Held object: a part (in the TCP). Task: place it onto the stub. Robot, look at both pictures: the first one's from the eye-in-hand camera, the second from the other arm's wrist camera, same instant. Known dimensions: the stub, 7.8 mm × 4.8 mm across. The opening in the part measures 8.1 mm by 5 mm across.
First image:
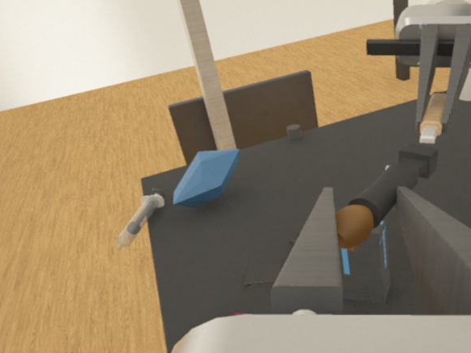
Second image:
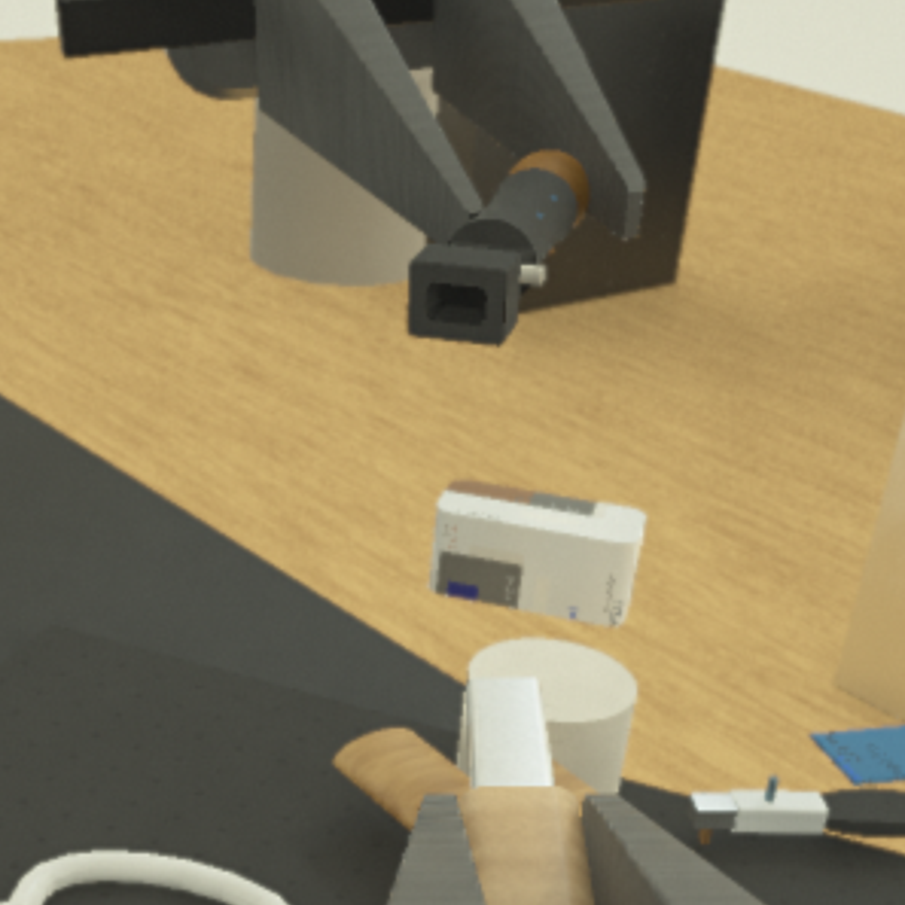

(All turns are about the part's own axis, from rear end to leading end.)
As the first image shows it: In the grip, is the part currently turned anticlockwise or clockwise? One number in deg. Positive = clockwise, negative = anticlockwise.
-4

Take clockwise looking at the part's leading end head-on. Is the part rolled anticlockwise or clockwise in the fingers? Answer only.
Clockwise

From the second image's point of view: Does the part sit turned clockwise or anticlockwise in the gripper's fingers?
Clockwise
